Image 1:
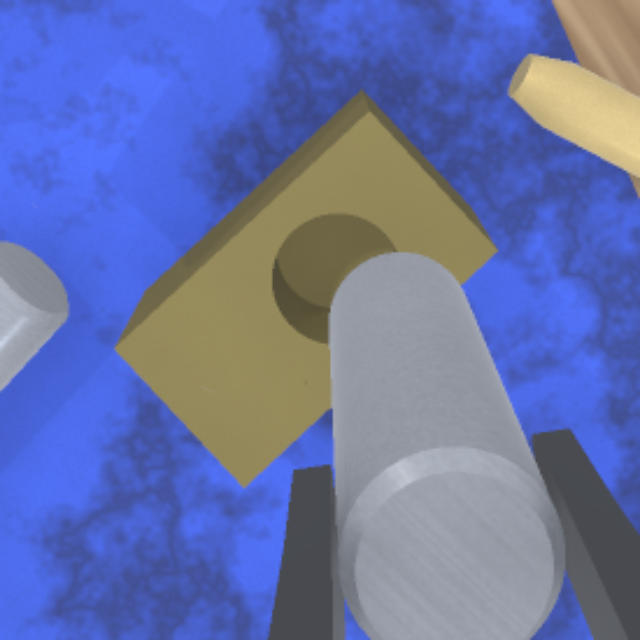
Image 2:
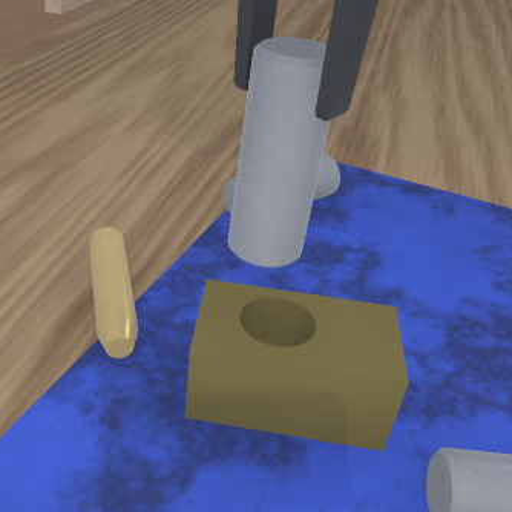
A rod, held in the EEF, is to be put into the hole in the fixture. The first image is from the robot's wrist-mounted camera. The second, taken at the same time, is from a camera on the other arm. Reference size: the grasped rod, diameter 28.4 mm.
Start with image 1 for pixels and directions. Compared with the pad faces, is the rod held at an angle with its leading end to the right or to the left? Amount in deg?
0 degrees
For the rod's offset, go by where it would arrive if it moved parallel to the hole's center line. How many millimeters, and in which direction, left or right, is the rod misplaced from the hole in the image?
12 mm, right
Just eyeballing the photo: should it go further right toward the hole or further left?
It should go further left.
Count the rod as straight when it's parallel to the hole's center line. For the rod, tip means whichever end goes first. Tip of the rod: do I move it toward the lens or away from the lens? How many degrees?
Away from the lens, 2°
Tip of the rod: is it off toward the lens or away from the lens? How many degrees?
Toward the lens, 2°
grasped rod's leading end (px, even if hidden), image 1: (398, 318)
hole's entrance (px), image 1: (337, 279)
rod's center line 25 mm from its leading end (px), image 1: (411, 375)
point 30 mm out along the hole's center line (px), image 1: (340, 328)
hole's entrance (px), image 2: (277, 320)
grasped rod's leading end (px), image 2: (264, 249)
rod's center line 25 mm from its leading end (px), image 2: (274, 191)
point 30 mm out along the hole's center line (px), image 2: (289, 259)
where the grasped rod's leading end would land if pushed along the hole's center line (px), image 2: (255, 306)
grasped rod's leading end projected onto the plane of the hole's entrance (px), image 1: (388, 272)
